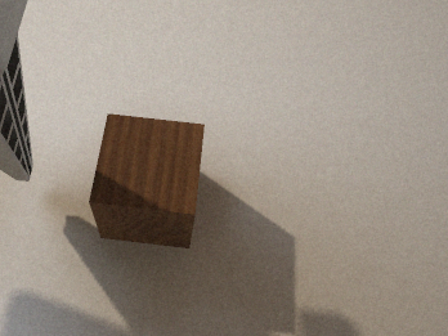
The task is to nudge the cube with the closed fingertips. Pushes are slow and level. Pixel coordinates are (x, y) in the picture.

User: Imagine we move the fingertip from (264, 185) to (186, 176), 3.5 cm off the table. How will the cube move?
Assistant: It slides along with almost no turn.
